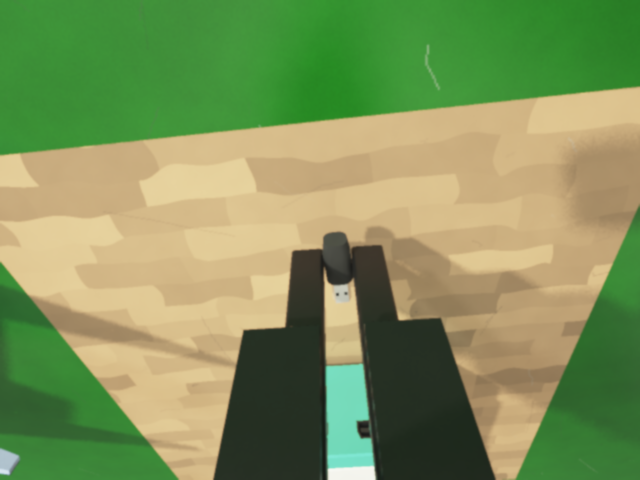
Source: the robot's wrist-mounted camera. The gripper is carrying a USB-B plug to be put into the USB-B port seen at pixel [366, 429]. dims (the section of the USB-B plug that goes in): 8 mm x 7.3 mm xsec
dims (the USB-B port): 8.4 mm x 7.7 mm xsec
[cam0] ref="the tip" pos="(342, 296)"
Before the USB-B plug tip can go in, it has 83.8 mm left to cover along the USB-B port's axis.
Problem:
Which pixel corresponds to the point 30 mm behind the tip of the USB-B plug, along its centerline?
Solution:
(335, 243)
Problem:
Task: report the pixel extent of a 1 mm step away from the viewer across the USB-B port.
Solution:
1.9
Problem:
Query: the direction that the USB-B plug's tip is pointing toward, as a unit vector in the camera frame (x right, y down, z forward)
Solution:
[0.11, 0.77, 0.63]
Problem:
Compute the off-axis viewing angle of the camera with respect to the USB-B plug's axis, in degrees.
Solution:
42.2°
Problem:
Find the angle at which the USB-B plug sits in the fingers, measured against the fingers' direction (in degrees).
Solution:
85.4°
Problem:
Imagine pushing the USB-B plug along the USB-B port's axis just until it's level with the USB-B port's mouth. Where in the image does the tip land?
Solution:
(348, 400)
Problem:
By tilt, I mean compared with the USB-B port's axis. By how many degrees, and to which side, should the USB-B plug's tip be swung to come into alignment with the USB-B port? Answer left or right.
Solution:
2.8 degrees, left
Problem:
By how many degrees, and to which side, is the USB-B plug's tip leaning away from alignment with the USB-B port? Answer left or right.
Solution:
2.8 degrees, right
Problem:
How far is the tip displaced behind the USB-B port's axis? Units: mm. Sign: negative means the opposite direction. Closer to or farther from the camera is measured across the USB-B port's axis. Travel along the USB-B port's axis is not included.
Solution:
16.1
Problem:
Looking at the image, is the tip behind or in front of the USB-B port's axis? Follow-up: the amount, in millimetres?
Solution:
behind, 16.1 mm
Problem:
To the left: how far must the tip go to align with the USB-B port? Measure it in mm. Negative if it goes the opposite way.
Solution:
-9.3
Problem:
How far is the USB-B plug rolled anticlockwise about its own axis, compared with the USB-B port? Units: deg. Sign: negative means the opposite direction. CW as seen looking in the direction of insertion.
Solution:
0.0
